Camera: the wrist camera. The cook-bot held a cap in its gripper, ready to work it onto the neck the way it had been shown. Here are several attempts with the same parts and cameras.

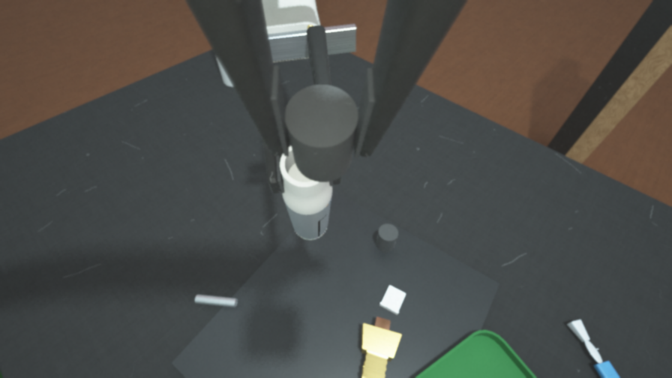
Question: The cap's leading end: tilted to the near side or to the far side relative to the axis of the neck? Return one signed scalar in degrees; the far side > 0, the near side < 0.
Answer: -1.2
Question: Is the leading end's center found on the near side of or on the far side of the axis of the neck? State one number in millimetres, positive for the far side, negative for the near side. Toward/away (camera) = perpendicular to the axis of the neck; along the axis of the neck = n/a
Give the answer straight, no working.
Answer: +0.8
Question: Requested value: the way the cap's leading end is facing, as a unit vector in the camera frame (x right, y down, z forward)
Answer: [-0.02, 0.34, 0.94]

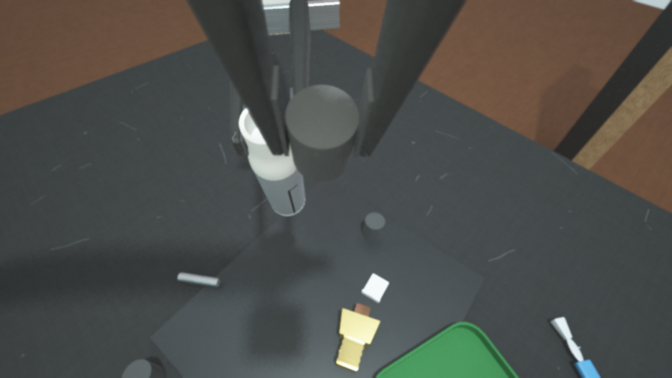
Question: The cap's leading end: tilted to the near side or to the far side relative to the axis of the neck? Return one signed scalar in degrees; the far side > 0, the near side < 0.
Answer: 0.0
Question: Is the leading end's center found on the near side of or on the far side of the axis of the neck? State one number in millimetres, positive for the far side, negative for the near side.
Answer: -20.4
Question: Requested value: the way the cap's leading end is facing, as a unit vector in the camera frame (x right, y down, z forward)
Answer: [-0.05, 0.32, 0.94]

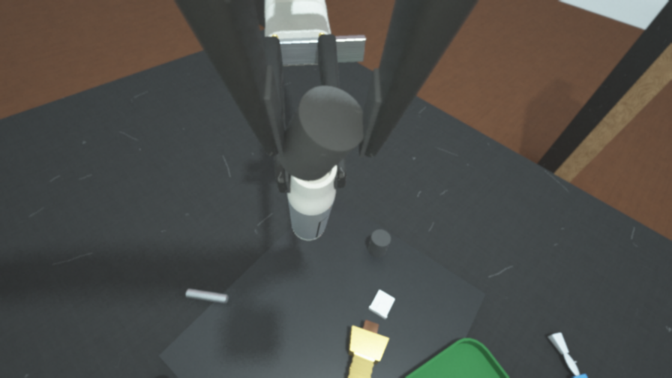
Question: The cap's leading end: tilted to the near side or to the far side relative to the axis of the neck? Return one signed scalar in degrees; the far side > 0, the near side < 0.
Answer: 0.0
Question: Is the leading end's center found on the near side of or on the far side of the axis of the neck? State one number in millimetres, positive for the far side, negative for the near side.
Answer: -0.4
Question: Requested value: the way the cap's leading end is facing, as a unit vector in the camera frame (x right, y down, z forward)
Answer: [-0.39, 0.30, 0.87]

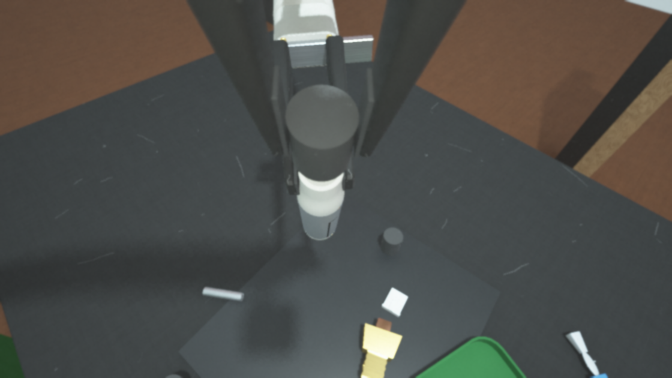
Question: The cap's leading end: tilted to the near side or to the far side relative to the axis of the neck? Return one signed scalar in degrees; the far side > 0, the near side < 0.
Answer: 0.0
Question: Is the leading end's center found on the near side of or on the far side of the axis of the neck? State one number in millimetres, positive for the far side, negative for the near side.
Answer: 0.0
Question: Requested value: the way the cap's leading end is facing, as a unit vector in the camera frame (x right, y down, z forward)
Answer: [-0.05, 0.32, 0.94]

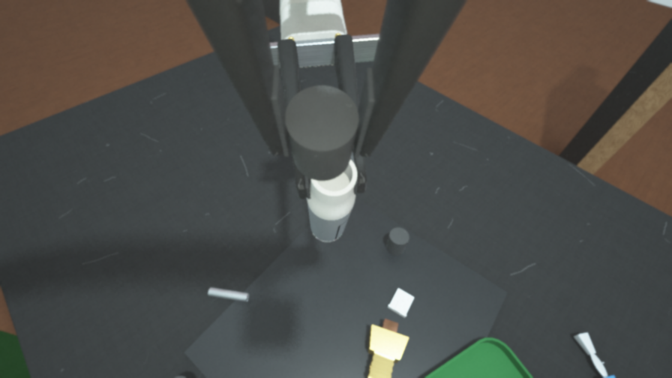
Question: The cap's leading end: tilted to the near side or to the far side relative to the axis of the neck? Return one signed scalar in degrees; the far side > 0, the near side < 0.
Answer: +1.5
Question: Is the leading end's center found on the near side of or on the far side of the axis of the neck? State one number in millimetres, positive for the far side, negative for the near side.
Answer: +3.6
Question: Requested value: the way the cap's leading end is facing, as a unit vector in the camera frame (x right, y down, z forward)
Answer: [-0.04, 0.29, 0.96]

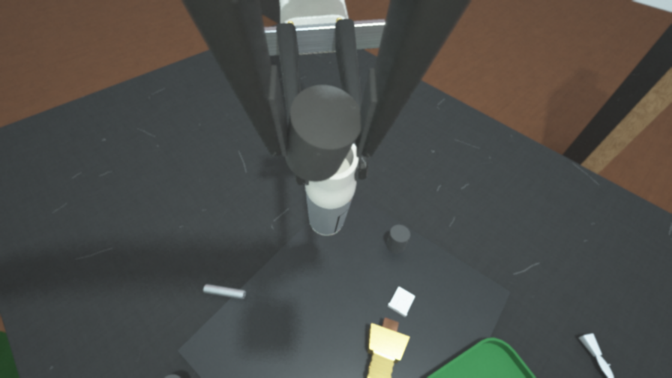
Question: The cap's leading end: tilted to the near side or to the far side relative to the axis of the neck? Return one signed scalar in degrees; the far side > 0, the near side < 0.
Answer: -0.6
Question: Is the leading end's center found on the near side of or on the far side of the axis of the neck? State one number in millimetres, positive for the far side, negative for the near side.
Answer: -1.0
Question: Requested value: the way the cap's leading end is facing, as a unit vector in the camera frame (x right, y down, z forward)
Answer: [-0.20, 0.32, 0.92]

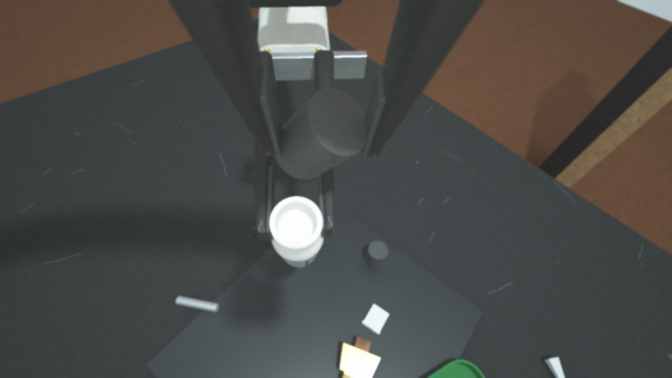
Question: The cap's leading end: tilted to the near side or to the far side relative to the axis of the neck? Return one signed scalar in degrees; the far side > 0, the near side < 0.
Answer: +2.4
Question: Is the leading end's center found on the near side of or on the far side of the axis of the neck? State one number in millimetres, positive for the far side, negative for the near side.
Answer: +29.0
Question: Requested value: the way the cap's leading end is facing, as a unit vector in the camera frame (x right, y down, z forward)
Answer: [-0.52, 0.23, 0.82]

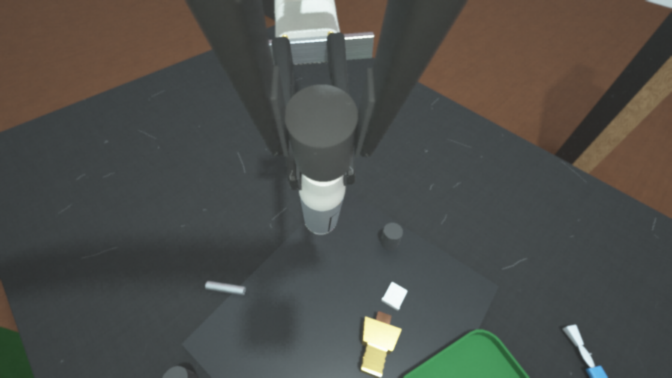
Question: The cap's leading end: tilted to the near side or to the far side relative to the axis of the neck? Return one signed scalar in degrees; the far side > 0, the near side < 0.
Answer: -1.9
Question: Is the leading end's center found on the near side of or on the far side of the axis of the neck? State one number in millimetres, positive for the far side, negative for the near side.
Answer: -3.5
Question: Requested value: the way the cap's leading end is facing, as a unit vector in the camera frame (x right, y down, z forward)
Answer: [-0.01, 0.34, 0.94]
